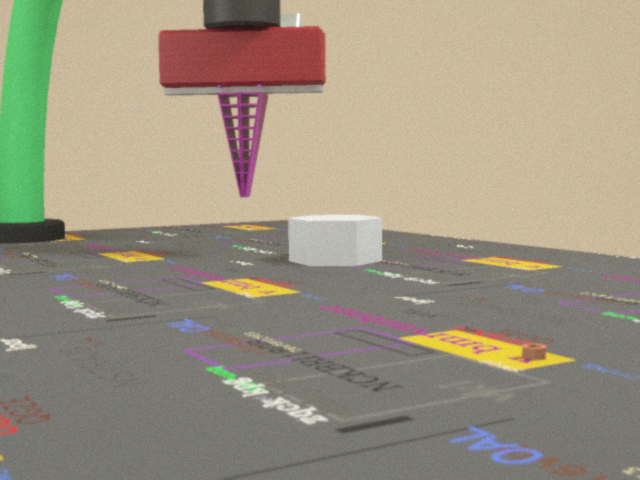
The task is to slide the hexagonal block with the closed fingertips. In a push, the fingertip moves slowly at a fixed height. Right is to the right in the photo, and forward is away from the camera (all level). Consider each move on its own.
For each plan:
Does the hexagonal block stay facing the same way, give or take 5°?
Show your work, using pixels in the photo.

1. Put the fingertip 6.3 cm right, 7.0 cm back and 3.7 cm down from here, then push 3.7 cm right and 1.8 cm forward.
Center of mass: [335, 239]
Path: [318, 247] to [365, 245]
Looking along the push, its line passes 3.6 cm right of the center of mass.
Pushing on the right turns it counterclockwise.
Answer: No.

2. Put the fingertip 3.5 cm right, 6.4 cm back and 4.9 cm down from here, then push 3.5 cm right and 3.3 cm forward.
Center of mass: [335, 239]
Path: [283, 262] to [328, 256]
The line of the push goes through the center of mass.
That leaves almost no lever to turn it.
Answer: Yes.

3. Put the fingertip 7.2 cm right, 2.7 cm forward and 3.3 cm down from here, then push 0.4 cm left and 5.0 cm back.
Center of mass: [335, 239]
Path: [329, 232] to [325, 237]
Looking along the push, its line passes 0.8 cm right of the center of mass.
Pushing on the right turns it counterclockwise.
Answer: No.

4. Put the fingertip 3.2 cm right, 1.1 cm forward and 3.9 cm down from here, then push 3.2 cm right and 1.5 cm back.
Center of mass: [335, 239]
Path: [284, 241] to [321, 242]
Looking along the push, its line passes 1.3 cm left of the center of mass.
Pushing on the left turns it clockwise.
Answer: No.

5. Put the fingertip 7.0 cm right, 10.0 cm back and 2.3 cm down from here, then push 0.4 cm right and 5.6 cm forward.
Center of mass: [335, 239]
Path: [328, 232] to [332, 227]
Looking along the push, its line passes 0.1 cm left of the center of mass.
That leaves almost no lever to turn it.
Answer: Yes.

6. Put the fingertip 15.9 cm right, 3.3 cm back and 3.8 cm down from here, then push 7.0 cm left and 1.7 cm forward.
Center of mass: [335, 239]
Path: [437, 243] to [350, 241]
Looking along the push, its line passes 1.0 cm right of the center of mass.
Pushing on the right turns it counterclockwise.
Answer: No.
